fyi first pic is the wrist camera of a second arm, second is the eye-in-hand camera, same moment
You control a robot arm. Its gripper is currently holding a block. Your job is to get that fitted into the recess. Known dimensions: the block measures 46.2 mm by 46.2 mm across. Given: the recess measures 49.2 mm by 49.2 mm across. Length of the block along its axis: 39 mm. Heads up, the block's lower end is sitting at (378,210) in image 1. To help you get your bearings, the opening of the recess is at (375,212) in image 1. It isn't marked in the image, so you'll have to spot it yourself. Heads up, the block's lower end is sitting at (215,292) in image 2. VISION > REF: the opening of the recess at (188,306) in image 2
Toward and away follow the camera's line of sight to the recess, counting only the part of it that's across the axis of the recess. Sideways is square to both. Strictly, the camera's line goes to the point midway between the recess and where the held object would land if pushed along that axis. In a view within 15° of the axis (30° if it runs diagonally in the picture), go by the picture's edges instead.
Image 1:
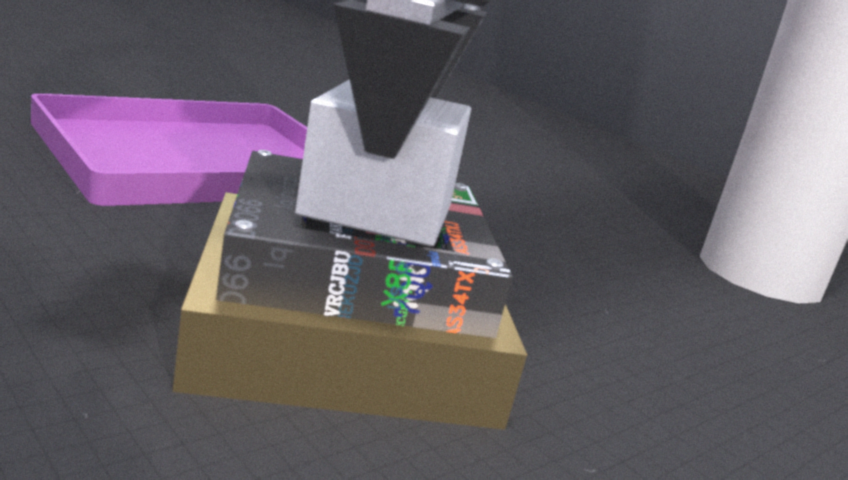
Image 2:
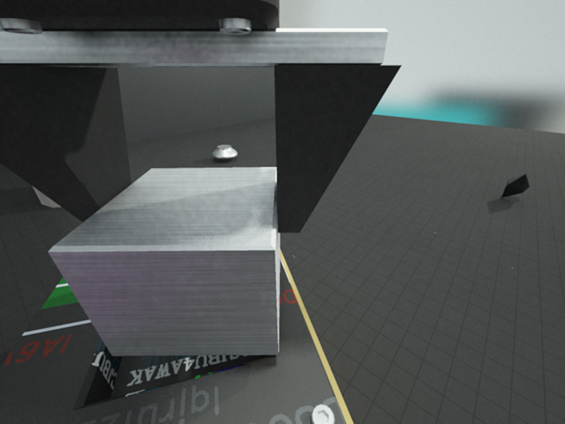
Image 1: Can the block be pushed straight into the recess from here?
No. Turn the block 15 degrees counterclockwise, as seen from its rear end. Shift the block 9.8 mm away from the camera. Then push it straight in.
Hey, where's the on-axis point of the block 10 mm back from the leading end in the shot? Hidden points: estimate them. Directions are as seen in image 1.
(383,183)
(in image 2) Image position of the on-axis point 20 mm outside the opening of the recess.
(177,262)
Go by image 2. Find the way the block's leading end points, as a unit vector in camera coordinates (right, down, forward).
[0.01, 0.86, 0.50]
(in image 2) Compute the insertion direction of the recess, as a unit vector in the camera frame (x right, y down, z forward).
[0.00, 0.87, 0.49]
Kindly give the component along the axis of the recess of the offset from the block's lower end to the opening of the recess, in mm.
4.5
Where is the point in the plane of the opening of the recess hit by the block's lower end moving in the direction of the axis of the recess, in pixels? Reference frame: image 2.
(216,301)
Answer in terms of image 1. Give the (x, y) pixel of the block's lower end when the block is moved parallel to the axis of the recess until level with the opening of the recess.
(375,222)
